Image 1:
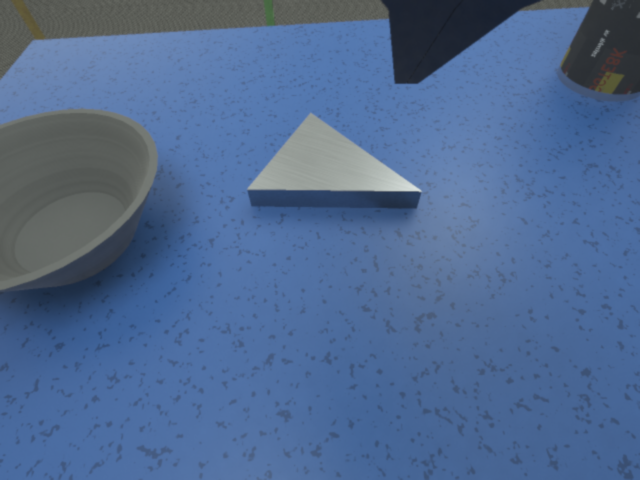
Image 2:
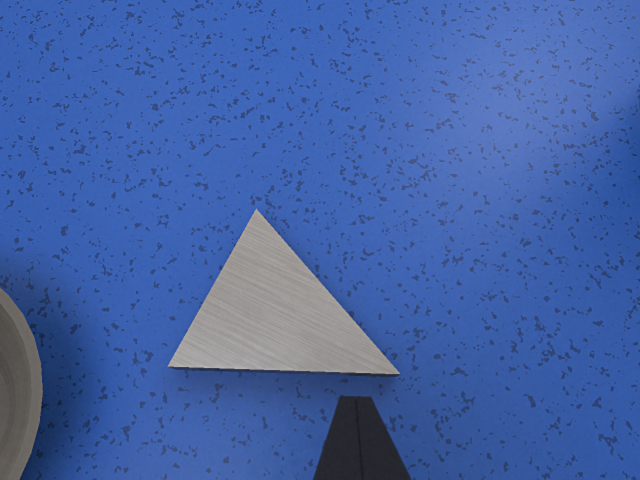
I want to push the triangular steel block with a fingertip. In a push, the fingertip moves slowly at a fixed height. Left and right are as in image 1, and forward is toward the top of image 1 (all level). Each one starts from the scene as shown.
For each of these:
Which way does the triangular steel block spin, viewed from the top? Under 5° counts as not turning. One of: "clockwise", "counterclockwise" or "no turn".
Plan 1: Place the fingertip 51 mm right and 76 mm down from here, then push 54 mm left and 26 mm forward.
no turn
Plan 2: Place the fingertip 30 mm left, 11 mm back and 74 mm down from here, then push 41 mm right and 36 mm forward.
counterclockwise
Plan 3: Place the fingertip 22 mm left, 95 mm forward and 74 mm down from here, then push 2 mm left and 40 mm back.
counterclockwise
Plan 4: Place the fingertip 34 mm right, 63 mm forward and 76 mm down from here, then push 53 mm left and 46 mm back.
clockwise
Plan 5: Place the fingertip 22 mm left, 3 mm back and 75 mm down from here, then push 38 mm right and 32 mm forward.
counterclockwise
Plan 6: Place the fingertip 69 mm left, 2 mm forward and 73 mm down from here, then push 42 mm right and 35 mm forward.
clockwise
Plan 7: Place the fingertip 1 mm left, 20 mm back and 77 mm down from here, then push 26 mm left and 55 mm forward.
no turn
